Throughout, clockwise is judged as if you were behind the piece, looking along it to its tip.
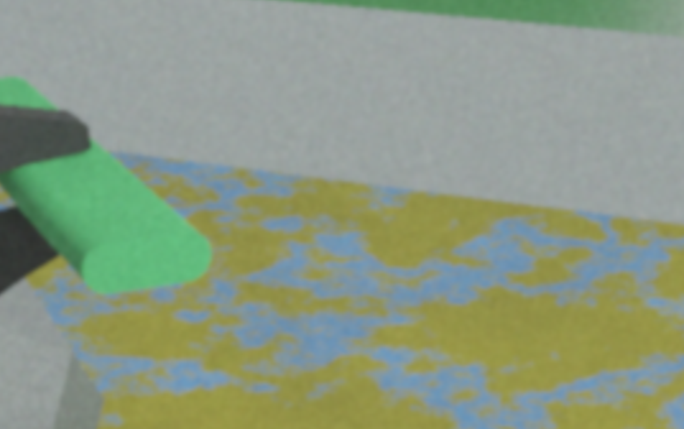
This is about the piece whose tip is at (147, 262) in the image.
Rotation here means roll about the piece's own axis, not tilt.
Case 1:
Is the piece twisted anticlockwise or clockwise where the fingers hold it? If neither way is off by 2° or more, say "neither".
Anticlockwise
